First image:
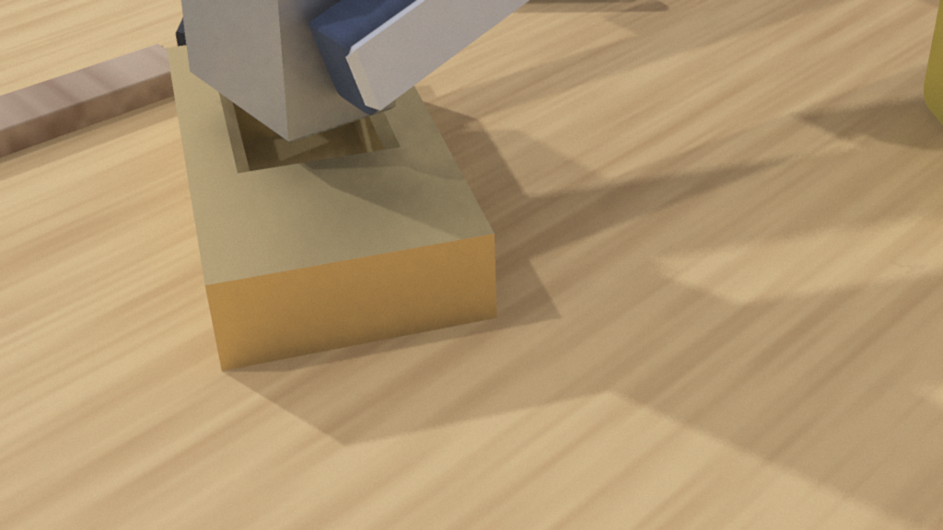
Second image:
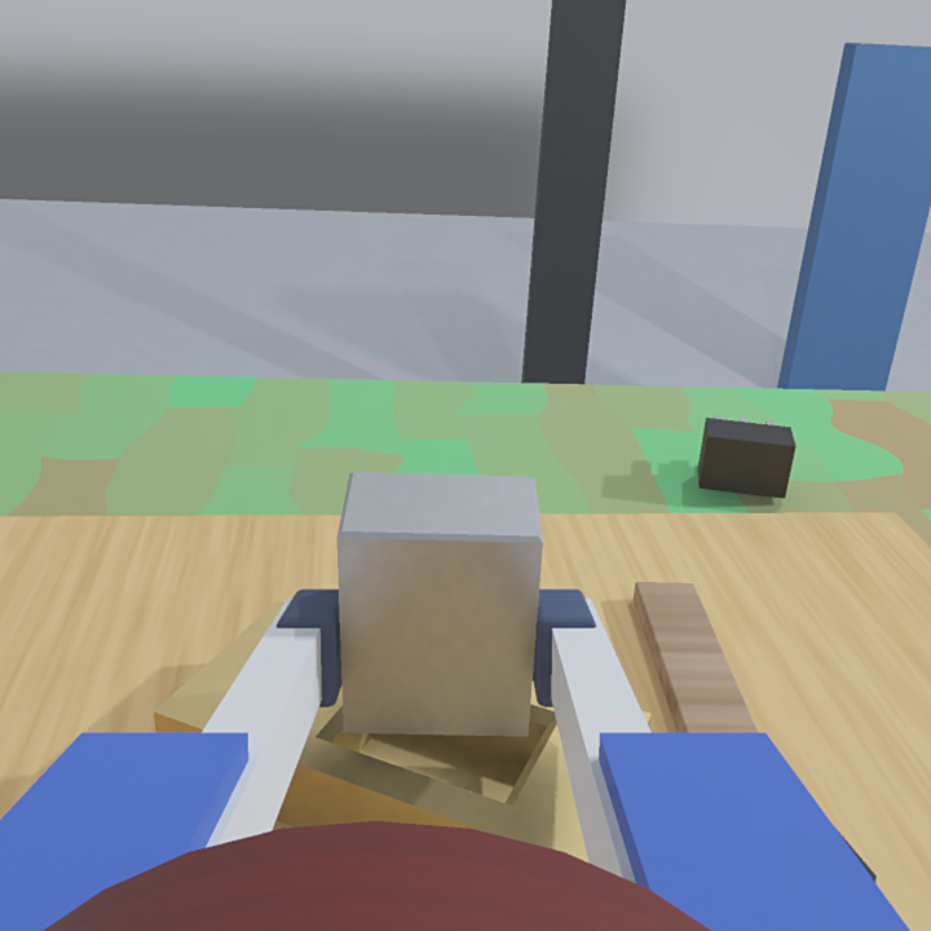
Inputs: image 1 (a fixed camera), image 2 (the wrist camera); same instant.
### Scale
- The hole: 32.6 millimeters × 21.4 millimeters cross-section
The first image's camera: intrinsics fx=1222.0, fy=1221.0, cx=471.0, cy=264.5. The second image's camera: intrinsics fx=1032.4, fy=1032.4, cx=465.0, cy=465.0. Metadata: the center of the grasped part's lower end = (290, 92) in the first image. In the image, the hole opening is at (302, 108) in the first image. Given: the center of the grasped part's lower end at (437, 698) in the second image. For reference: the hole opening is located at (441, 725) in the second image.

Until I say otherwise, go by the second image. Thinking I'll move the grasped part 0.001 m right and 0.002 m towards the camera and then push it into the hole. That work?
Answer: No. Tilt the grasped part's top 2.7° away from the camera, pivoting on its leading end. Roll it 23.5° clockwise, as seen from its top. Then make that move, and push it straight in.
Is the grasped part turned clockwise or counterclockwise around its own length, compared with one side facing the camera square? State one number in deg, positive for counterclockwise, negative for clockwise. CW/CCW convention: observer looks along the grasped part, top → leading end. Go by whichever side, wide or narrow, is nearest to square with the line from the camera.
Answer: -0.5
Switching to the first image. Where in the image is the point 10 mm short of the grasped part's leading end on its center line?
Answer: (286, 34)
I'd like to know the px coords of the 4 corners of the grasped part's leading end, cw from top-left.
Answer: (196, 75), (291, 48), (389, 109), (290, 142)
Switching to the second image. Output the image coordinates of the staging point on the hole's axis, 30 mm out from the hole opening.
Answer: (449, 581)
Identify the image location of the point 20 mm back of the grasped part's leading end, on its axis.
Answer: (439, 606)
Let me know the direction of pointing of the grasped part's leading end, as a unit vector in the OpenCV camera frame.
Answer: [-0.03, 0.88, 0.48]
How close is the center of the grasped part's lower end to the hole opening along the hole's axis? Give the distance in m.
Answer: 0.004 m
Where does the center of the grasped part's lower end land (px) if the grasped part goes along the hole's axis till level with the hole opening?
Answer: (436, 716)
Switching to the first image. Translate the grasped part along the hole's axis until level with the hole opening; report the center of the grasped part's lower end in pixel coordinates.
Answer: (293, 115)
